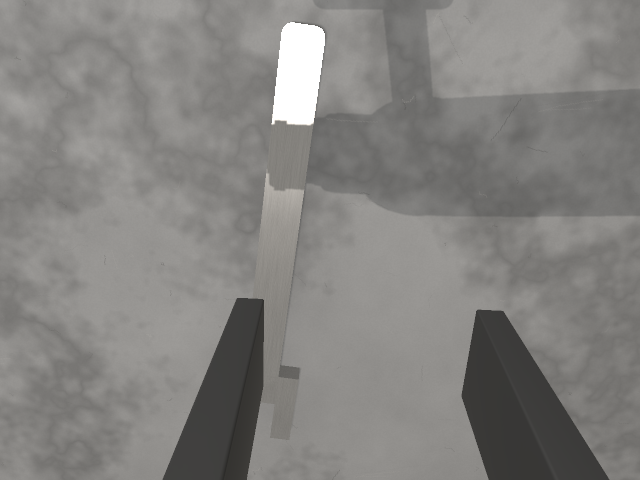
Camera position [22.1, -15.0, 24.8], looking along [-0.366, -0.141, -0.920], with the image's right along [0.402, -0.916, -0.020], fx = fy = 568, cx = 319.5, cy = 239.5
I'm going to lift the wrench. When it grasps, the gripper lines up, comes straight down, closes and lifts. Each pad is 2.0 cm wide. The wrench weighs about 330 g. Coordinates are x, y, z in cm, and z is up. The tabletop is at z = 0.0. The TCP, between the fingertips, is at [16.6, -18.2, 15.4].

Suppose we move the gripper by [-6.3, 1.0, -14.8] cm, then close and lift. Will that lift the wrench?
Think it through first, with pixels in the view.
Open fingertips: [229, 264] and [314, 268]
Their height above the table: 0.6 cm
Way in: clear.
The fingers overlap it by 0.4 cm from their tips.
Width at the pads: 1.8 cm
Once gripped, the pads press on it head-on.
Weight: about 330 g
Center of mass: [274, 275], 0.6 cm horizontally from the middle of where it's gripped
The pads can hold that.
Answer: Yes

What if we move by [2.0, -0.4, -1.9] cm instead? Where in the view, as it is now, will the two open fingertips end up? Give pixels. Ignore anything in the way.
[327, 228] and [514, 237]
